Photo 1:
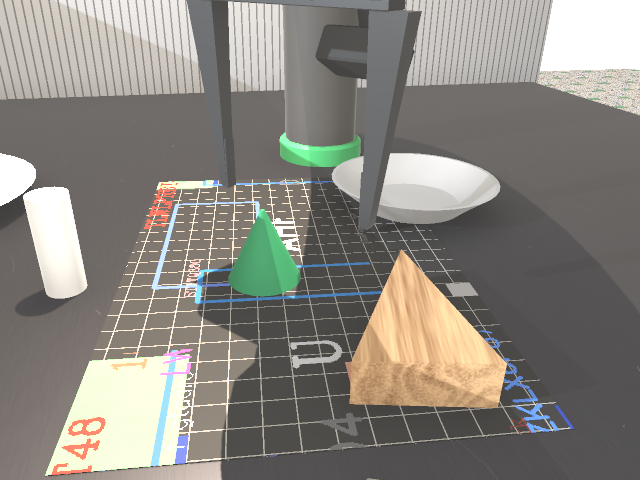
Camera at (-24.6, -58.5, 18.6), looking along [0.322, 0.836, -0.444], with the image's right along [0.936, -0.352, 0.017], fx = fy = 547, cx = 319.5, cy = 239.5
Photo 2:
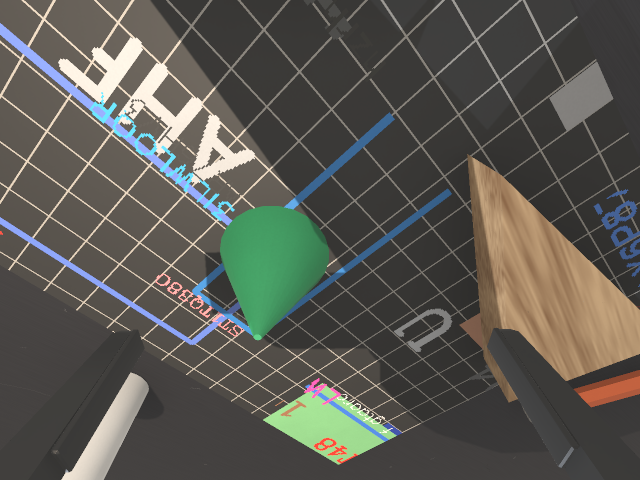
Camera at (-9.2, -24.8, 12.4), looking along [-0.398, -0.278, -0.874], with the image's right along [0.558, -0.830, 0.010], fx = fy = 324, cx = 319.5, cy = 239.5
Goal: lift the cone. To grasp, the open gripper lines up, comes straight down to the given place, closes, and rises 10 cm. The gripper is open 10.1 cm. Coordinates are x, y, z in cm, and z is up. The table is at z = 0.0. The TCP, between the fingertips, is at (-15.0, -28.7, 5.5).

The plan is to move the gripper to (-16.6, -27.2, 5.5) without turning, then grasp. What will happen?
The fingers miss it, and close on air.

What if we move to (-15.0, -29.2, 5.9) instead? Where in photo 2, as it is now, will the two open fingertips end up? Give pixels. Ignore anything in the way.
(152, 355) and (507, 353)

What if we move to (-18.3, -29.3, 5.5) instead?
(125, 404) and (426, 402)
